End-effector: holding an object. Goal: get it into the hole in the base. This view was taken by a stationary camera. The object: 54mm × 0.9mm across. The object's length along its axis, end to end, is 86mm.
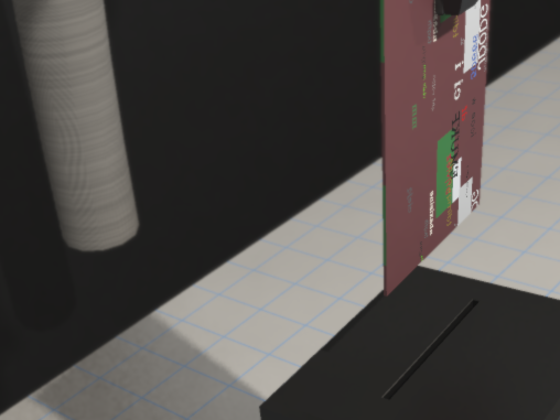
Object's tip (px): (434, 247)
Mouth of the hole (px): (433, 345)
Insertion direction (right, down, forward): [0.12, 0.84, 0.52]
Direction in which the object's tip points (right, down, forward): [0.10, 0.82, 0.57]
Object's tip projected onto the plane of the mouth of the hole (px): (435, 333)
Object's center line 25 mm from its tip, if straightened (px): (433, 165)
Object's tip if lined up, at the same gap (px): (432, 259)

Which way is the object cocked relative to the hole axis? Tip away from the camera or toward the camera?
Away

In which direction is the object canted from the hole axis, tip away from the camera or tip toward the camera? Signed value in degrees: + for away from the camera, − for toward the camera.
3

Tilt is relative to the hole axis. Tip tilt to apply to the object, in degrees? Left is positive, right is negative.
-2°

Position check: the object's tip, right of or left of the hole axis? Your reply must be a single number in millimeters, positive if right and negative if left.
0.5

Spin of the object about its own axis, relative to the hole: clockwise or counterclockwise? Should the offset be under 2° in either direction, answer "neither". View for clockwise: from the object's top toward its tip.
neither

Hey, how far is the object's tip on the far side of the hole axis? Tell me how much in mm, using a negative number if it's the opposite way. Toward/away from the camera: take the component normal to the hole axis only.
6.3
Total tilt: 3°
